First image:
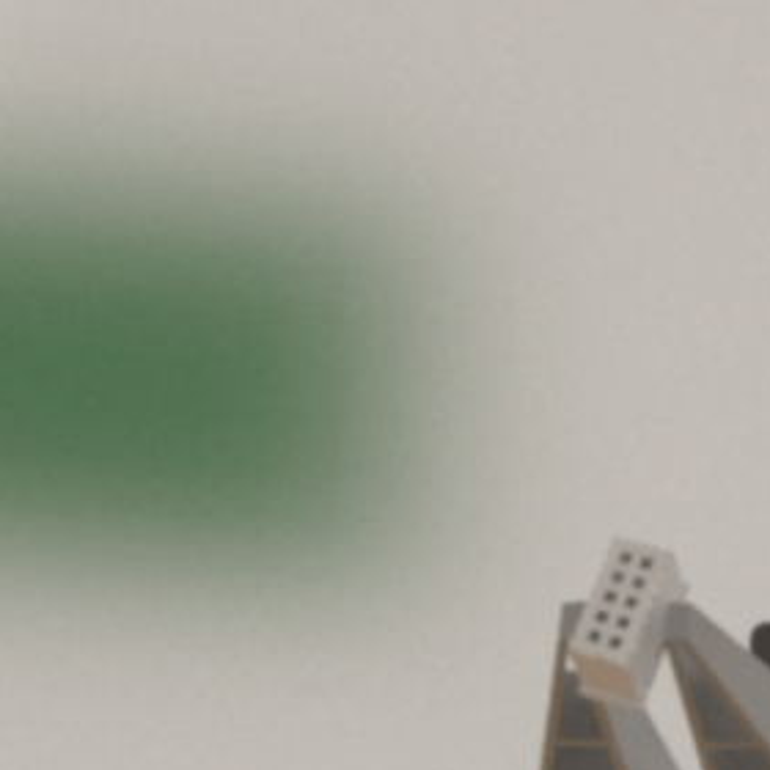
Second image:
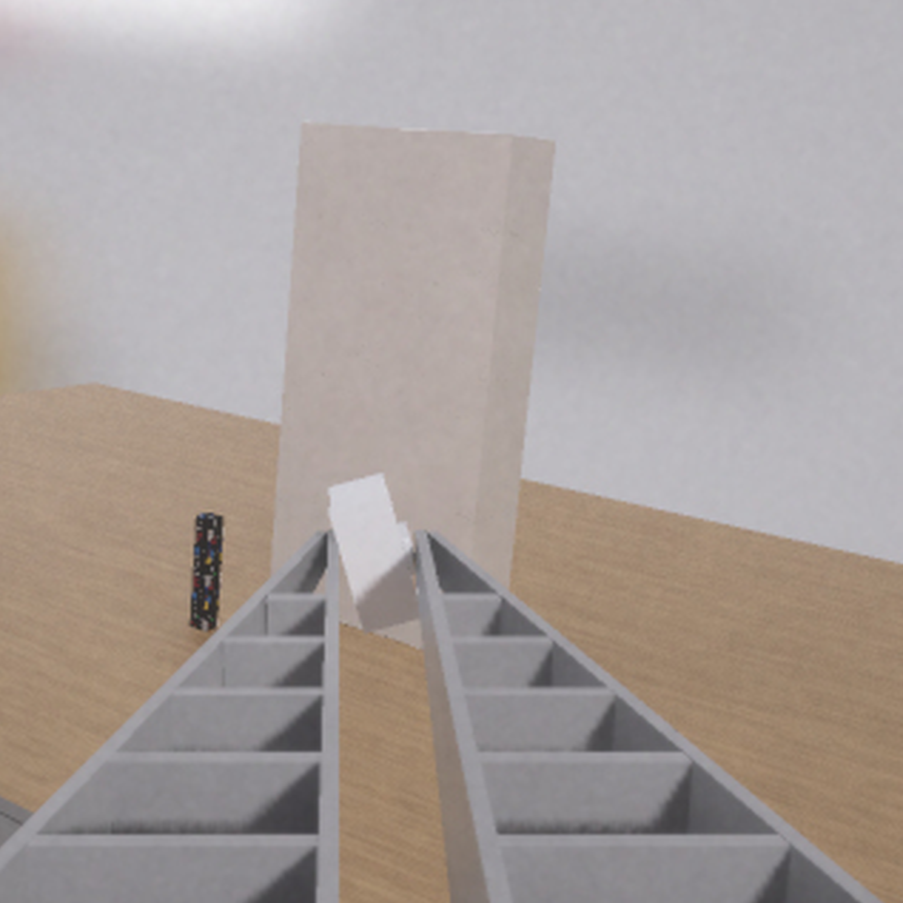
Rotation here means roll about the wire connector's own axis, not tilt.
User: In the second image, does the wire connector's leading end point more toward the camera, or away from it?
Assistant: away
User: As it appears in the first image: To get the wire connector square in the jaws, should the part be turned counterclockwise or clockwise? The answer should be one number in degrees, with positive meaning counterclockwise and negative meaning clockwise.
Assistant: 15
